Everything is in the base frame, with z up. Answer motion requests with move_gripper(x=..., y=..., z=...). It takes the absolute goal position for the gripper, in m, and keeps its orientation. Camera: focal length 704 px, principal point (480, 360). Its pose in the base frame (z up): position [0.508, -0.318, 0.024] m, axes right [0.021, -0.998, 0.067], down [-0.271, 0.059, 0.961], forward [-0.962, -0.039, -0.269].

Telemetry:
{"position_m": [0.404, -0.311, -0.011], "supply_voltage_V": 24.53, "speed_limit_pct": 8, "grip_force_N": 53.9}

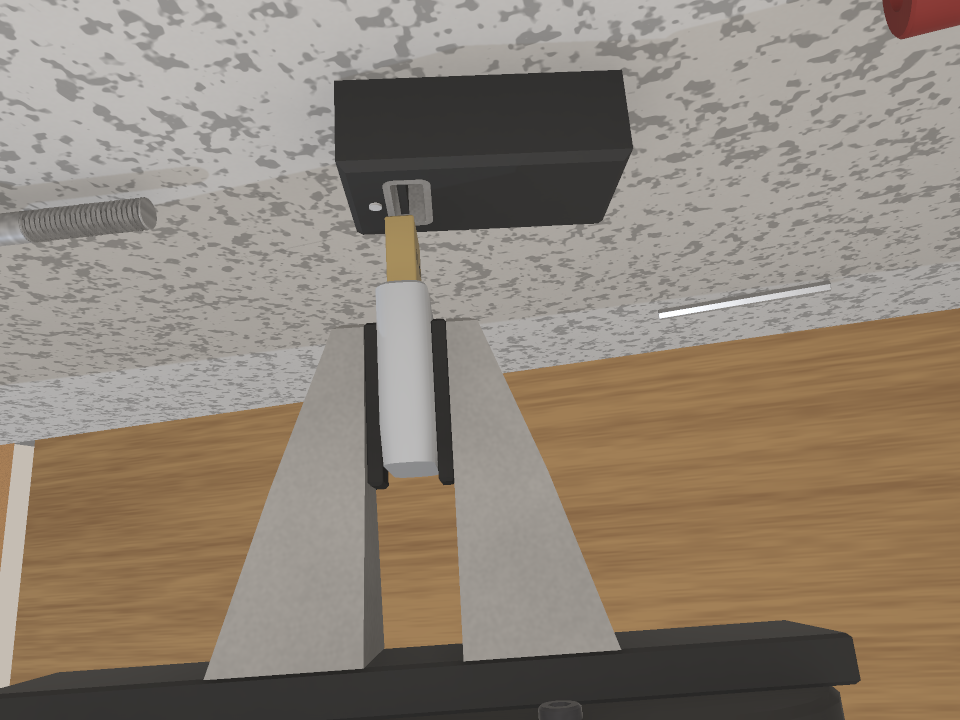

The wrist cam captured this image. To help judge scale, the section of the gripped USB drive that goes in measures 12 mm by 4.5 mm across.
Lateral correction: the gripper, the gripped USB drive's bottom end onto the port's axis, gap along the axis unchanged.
move_gripper(x=0.408, y=-0.312, z=-0.011)
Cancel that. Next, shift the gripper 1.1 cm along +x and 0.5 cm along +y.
move_gripper(x=0.415, y=-0.306, z=-0.011)
